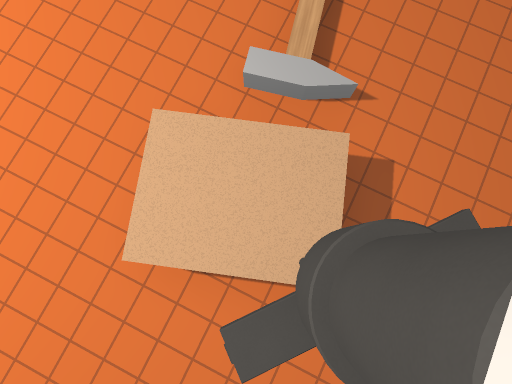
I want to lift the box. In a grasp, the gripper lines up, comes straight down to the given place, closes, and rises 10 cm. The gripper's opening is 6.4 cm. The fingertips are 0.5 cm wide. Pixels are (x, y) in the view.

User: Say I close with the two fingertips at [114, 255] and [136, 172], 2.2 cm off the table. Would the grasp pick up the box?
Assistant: No.
